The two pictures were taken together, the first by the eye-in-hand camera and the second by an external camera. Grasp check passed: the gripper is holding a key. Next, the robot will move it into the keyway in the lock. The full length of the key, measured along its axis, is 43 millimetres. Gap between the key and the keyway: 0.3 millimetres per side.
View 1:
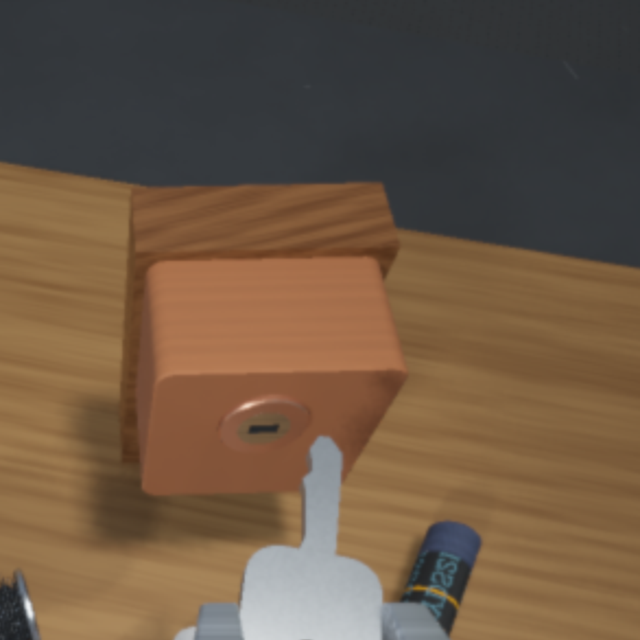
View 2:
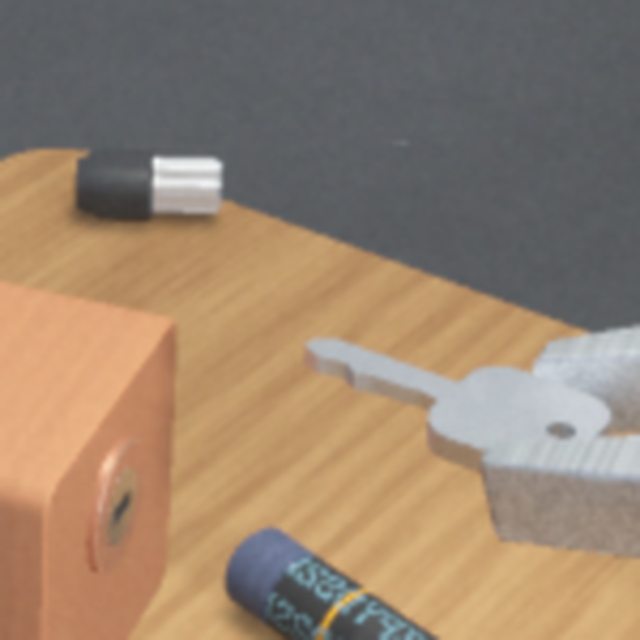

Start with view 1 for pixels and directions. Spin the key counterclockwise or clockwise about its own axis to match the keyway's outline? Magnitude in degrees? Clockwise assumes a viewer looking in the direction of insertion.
0 degrees
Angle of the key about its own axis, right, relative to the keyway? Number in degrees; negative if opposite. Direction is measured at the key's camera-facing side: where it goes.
0
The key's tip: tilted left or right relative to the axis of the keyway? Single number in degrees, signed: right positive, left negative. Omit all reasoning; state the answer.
13
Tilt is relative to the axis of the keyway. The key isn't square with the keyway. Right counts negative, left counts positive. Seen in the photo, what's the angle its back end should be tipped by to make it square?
-13°
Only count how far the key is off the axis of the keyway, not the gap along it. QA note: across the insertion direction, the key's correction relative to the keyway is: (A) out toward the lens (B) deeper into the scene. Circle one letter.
B
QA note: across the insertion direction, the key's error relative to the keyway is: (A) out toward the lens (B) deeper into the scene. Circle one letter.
A
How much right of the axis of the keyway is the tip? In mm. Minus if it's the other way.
10.6
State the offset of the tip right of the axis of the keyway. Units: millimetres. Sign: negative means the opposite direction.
10.6
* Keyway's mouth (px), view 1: (263, 428)
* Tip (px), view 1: (322, 441)
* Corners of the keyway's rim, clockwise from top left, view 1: (250, 425), (280, 424), (276, 432), (247, 433)
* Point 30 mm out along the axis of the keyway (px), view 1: (281, 544)
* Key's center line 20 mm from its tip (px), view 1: (313, 543)
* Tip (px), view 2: (307, 350)
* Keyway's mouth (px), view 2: (121, 506)
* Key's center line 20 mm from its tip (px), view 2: (433, 396)
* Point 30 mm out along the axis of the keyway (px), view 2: (314, 552)
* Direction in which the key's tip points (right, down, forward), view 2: [-0.84, -0.34, 0.42]
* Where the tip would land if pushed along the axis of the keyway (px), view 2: (125, 311)
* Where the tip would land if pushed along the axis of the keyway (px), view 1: (298, 321)
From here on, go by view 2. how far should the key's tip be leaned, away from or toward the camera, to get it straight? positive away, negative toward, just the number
-11°
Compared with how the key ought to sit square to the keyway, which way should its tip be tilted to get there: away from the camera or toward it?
Toward it
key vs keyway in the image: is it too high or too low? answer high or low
high
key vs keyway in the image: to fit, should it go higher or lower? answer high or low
low
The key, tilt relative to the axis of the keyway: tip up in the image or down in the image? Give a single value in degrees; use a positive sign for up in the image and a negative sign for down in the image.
8
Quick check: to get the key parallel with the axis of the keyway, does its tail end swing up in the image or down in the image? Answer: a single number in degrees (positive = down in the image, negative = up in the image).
-8
